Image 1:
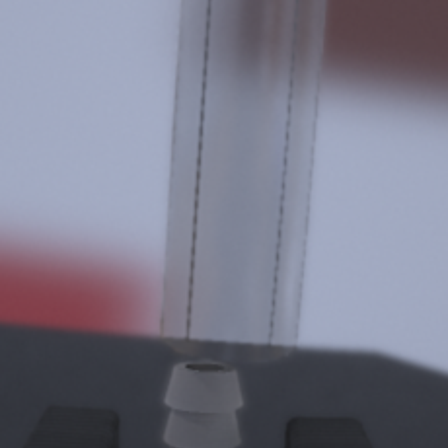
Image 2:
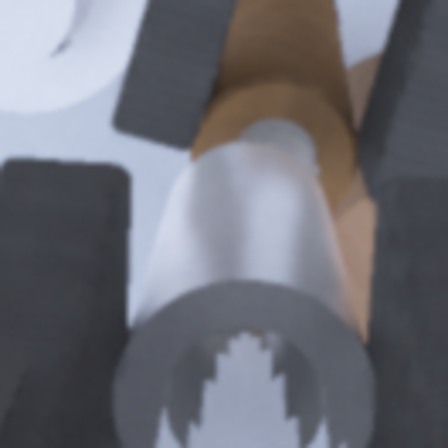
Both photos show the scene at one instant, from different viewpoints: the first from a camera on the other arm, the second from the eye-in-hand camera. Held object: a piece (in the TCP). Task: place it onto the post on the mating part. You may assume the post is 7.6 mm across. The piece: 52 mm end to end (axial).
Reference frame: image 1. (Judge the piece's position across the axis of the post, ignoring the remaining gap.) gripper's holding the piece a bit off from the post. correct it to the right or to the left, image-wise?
to the left
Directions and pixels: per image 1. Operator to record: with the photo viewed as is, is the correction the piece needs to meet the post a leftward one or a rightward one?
Leftward
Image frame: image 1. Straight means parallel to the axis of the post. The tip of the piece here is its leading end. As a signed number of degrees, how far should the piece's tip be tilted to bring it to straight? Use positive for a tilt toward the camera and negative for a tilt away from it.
+9°
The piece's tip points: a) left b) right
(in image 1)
a
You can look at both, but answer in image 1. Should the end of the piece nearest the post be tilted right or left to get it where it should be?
right
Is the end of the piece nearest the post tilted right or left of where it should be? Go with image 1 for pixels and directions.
left
